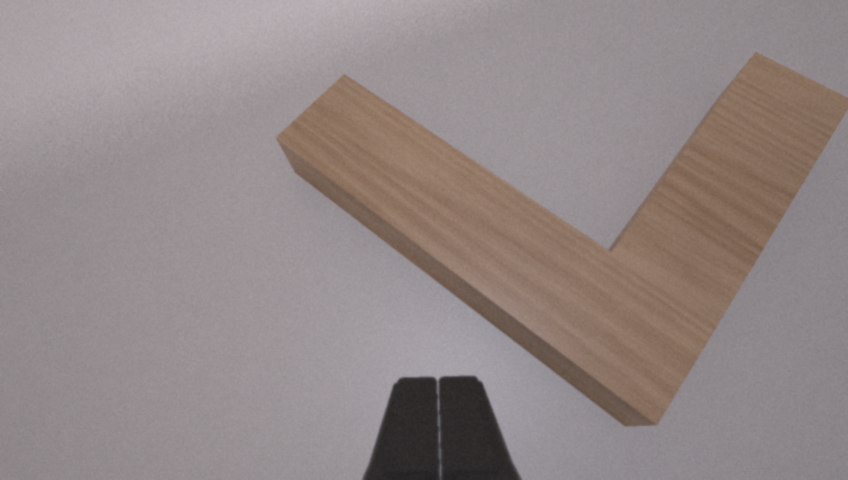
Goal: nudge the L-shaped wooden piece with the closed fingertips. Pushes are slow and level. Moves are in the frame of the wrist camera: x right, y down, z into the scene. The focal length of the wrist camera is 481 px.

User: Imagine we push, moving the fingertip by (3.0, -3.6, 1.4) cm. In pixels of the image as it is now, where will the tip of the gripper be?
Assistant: (547, 263)

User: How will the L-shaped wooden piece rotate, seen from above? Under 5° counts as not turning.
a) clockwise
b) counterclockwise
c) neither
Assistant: c

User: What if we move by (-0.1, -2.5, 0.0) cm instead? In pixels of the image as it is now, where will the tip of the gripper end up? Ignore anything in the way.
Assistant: (433, 310)

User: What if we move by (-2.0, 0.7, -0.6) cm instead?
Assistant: (352, 459)

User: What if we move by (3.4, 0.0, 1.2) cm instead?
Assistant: (564, 400)
